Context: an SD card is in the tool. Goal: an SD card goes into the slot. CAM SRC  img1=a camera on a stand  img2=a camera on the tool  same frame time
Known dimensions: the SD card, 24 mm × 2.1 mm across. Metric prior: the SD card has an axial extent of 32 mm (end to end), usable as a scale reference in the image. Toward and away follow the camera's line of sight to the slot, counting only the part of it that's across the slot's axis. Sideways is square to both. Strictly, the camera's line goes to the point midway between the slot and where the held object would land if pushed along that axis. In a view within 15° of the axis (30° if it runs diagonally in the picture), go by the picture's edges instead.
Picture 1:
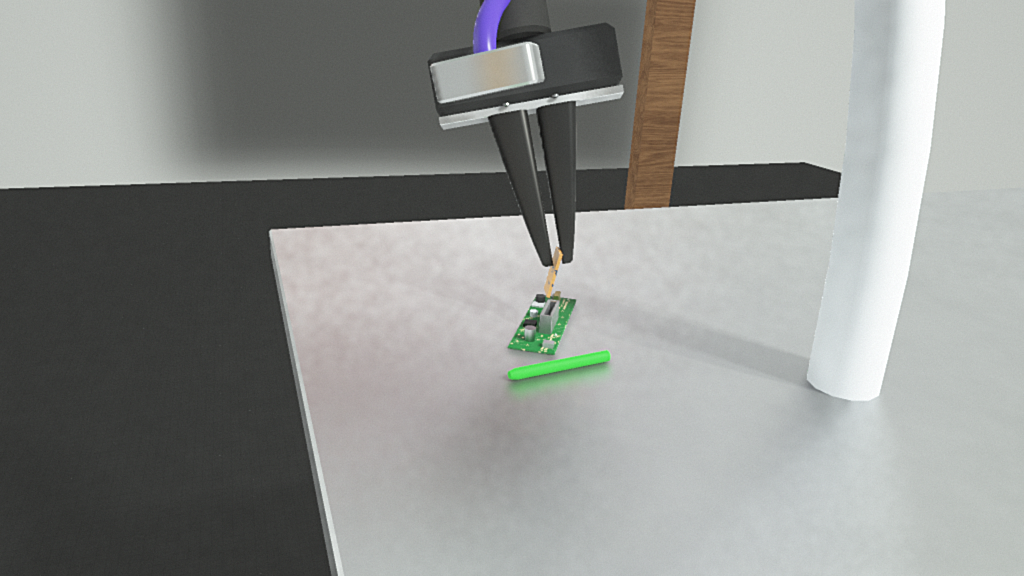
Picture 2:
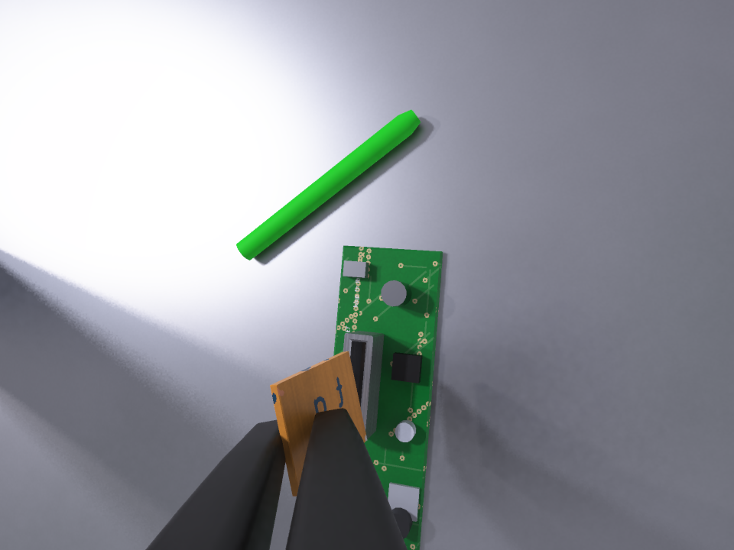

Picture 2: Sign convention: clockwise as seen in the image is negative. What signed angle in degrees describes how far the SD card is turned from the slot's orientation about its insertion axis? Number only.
15

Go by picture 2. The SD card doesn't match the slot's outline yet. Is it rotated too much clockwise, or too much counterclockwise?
It's rotated too much counterclockwise.

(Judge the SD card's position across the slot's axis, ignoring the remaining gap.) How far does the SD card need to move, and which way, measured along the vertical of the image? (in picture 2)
2.0 mm toward the top

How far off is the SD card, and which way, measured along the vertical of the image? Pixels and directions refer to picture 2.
2.0 mm toward the bottom

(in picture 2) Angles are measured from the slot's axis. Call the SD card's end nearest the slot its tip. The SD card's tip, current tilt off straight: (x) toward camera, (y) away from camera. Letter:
x

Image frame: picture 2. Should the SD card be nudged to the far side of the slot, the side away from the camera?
Yes

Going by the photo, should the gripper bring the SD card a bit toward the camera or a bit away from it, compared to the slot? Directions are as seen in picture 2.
A bit away from the camera, 2.7 mm.
